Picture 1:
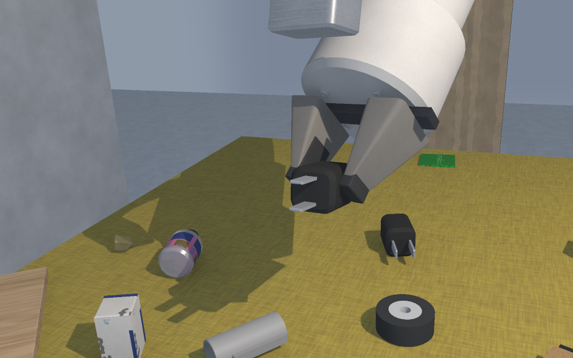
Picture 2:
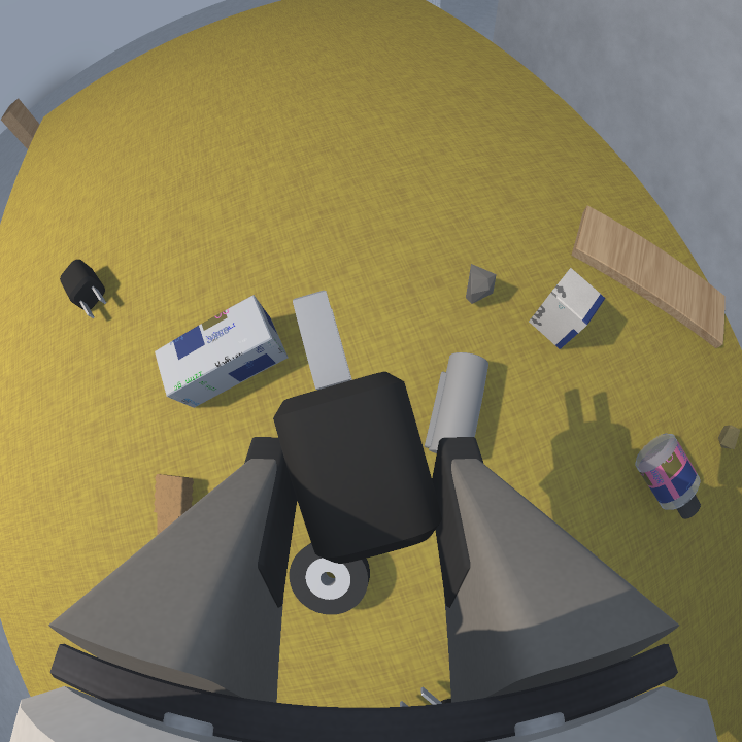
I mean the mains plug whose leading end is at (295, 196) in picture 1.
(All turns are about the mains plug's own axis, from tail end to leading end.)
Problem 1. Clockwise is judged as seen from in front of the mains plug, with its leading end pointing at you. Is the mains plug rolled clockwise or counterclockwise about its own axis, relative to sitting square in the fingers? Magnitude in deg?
0°
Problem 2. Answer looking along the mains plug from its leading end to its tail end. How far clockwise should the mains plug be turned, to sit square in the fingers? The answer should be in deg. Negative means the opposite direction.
0
